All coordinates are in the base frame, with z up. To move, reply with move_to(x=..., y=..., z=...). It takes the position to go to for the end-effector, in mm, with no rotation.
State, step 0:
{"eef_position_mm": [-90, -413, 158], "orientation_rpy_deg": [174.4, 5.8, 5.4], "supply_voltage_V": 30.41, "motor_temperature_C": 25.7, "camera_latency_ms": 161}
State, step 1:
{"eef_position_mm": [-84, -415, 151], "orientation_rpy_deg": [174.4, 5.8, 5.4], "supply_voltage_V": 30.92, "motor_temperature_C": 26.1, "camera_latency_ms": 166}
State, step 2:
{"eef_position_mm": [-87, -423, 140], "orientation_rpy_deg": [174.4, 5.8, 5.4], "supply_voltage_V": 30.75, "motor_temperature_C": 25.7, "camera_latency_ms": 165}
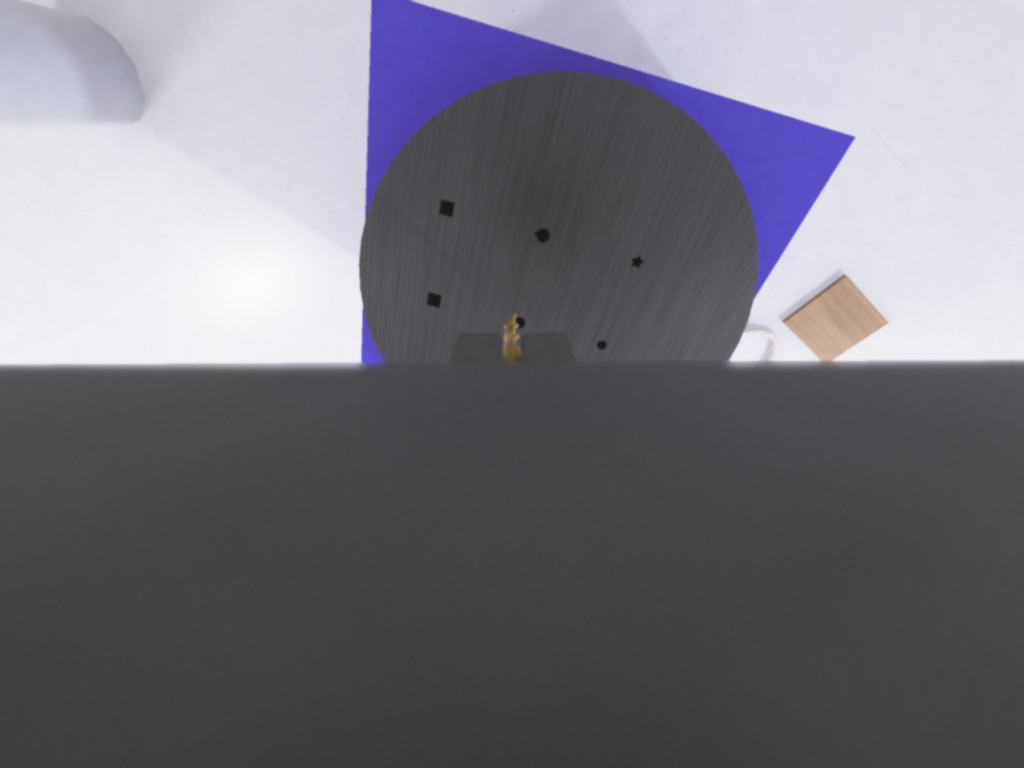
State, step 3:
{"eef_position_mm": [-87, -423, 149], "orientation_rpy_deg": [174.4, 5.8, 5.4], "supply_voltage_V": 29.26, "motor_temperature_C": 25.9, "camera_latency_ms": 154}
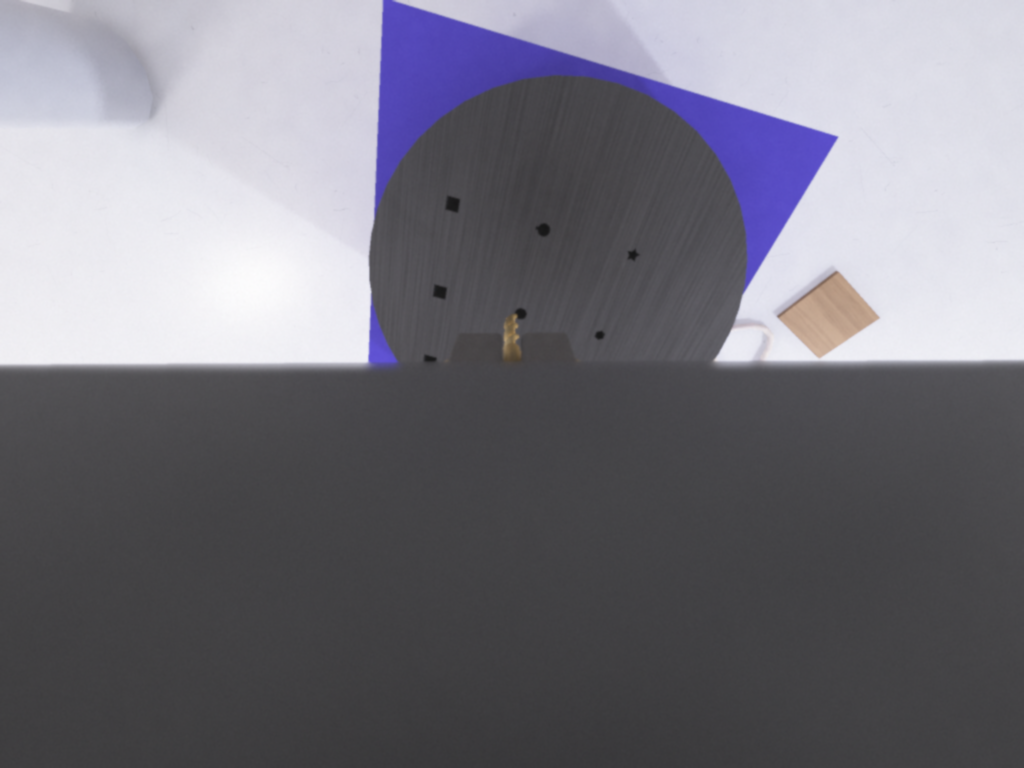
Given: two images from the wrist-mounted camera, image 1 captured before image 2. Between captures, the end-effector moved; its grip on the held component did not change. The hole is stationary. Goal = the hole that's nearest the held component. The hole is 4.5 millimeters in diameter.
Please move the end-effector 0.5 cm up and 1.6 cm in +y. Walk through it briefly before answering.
Now at [-87, -423, 149]
Move by [0, 16, 5]
x: -87 + 0 = -87
y: -423 + 16 = -407
z: 149 + 5 = 154
=> move_to(x=-87, y=-407, z=154)
